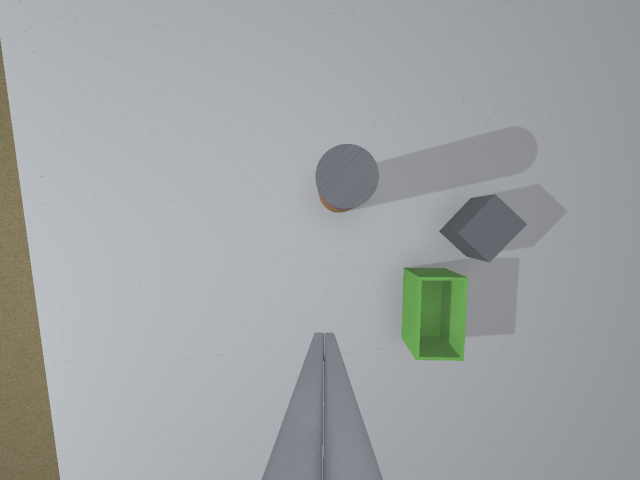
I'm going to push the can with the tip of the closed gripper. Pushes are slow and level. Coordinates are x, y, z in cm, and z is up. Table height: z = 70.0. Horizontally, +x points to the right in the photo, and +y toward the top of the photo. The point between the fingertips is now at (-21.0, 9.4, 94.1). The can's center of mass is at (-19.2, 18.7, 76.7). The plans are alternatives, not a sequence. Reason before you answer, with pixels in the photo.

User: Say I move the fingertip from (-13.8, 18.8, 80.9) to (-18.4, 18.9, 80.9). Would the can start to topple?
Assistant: Center of mass: (341, 186)
Path: (403, 179) to (352, 178)
The push is 10.9 cm up, and the edge of the base is 2.6 cm past the center of mass.
Tipping takes table friction over about 0.2, and most tables have more.
Answer: Yes

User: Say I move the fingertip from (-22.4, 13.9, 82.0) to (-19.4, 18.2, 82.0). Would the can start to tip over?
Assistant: Center of mass: (341, 186)
Path: (309, 232) to (343, 183)
The push is 12.0 cm up, and the edge of the base is 2.6 cm past the center of mass.
Tipping takes table friction over about 0.2, and most tables have more.
Answer: Yes.
